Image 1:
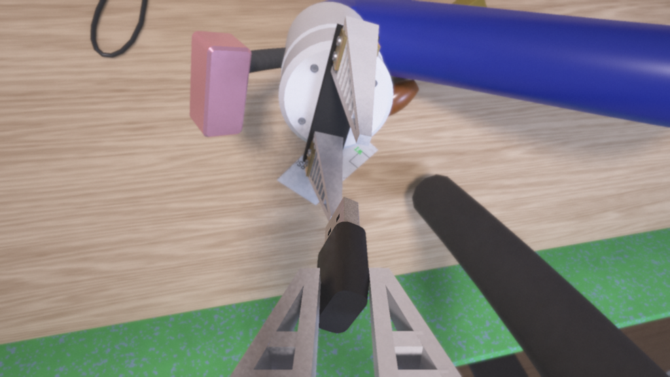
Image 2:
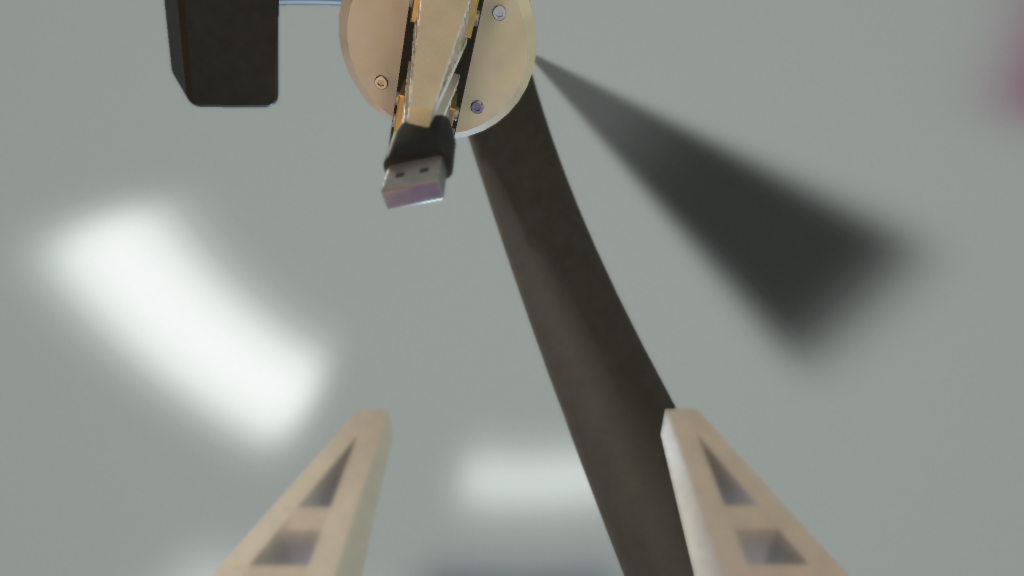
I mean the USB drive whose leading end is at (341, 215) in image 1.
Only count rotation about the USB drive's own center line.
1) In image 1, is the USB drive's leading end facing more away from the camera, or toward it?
Away
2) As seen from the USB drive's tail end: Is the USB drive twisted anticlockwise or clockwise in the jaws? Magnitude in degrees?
27 deg clockwise
